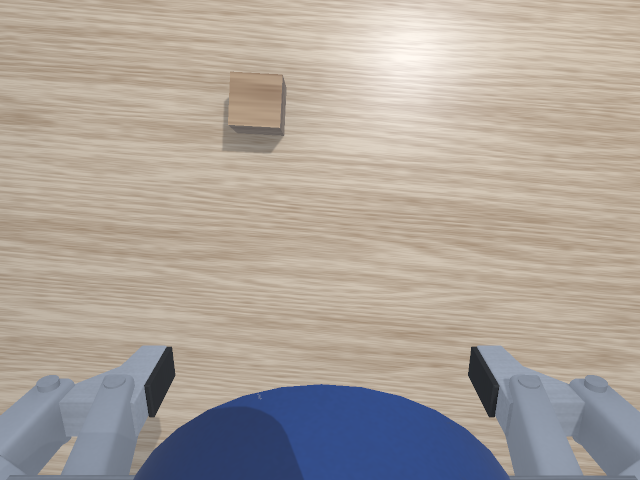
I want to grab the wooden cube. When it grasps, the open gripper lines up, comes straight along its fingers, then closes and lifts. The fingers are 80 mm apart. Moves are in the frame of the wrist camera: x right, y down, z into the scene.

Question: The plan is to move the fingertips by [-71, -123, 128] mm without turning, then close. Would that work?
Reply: No.

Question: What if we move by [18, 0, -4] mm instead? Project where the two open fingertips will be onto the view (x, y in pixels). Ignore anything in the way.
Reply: [239, 364] and [543, 364]

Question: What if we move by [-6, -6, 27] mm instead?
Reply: [182, 321] and [424, 321]

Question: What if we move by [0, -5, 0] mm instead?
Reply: [174, 341] and [469, 341]

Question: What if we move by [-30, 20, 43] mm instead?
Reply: [128, 385] and [348, 385]
